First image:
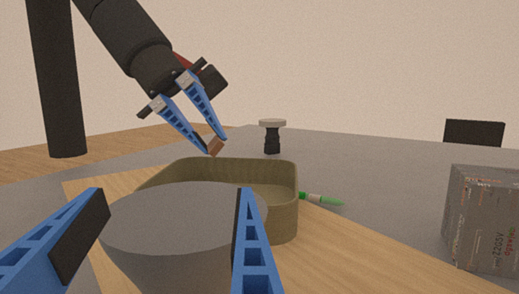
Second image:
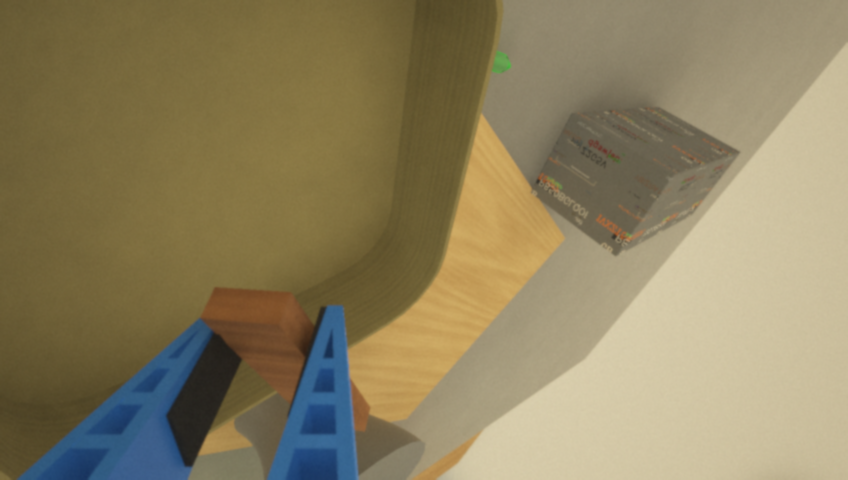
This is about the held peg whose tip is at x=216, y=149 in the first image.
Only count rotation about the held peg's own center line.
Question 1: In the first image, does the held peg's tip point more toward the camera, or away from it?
toward

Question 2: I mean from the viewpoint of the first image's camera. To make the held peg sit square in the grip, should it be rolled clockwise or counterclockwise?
clockwise

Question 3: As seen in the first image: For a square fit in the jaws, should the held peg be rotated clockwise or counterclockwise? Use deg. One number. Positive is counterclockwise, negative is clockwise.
-9

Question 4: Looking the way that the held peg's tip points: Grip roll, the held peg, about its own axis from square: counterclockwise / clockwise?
clockwise
